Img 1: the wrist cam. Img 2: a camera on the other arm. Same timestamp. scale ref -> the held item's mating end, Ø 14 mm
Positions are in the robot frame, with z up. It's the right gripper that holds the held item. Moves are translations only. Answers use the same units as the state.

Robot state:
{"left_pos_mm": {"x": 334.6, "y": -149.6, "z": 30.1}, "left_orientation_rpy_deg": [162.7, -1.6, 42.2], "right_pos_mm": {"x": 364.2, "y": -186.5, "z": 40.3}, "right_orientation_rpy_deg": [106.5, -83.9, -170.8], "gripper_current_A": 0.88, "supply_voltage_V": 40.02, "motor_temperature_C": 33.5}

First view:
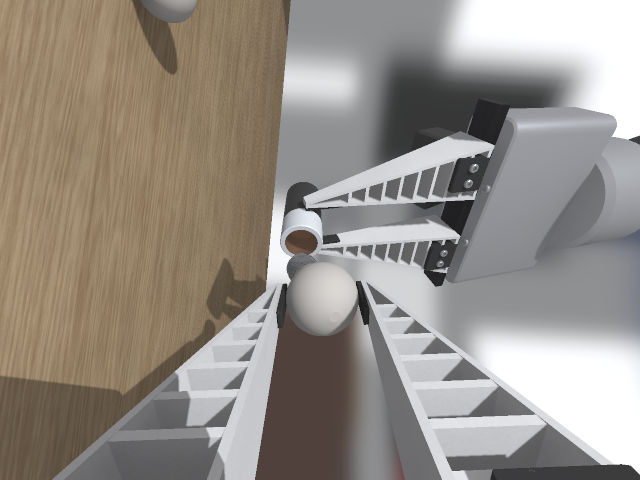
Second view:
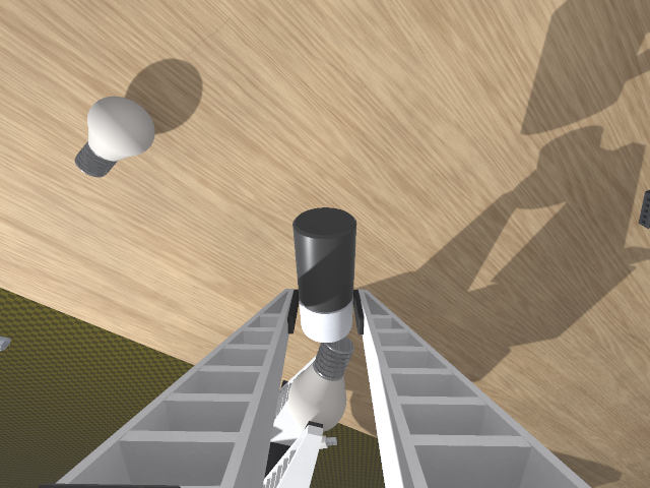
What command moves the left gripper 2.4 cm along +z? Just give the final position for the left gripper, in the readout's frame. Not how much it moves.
{"x": 334.6, "y": -149.6, "z": 54.1}
